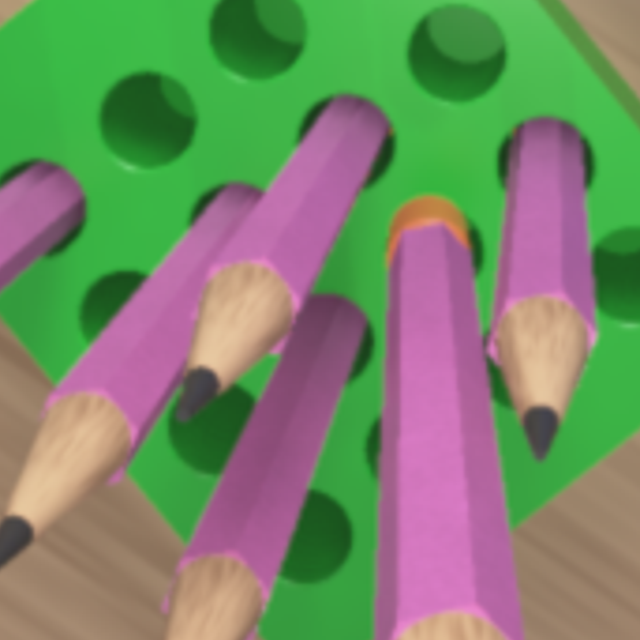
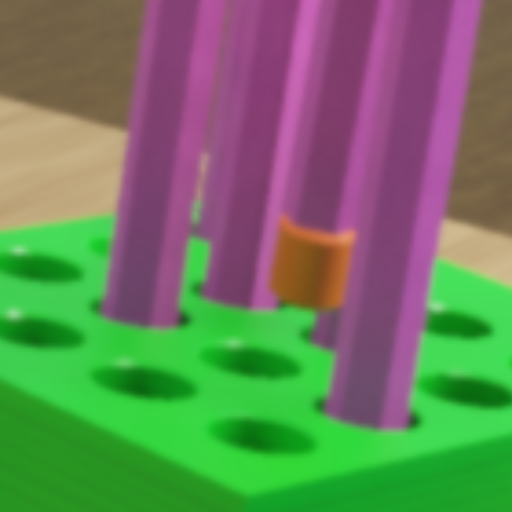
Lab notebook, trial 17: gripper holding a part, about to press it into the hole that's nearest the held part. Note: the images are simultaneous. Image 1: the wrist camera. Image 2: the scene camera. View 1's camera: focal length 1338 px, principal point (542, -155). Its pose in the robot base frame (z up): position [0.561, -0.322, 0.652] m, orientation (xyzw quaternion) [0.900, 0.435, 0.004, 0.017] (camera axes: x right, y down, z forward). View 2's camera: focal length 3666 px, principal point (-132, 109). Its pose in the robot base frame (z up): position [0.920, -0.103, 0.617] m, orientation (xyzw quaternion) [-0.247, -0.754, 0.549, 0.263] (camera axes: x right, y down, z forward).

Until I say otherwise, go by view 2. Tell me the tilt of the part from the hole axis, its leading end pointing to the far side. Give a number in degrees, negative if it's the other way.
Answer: 6

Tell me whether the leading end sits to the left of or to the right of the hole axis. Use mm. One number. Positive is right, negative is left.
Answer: 5

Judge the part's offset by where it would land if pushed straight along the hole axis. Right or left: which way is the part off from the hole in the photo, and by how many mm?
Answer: Right, 5 mm

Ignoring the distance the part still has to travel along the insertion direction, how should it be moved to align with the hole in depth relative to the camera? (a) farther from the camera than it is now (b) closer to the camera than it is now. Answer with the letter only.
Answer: b

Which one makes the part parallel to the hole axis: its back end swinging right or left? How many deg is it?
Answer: left, 1°
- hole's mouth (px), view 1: (434, 254)
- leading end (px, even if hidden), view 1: (427, 232)
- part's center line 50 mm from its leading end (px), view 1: (437, 421)
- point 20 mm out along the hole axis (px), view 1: (419, 313)
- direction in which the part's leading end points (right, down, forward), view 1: [-0.10, -0.04, 0.99]
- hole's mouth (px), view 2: (250, 359)
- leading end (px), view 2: (306, 298)
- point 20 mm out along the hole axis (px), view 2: (275, 200)
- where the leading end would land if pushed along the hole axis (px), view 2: (295, 364)
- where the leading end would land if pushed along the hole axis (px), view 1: (433, 212)

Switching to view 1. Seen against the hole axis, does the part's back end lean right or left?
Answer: right

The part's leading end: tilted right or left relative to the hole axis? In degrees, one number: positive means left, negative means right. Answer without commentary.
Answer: 6

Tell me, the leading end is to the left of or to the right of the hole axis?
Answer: left

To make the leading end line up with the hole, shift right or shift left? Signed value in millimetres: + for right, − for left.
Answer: 2
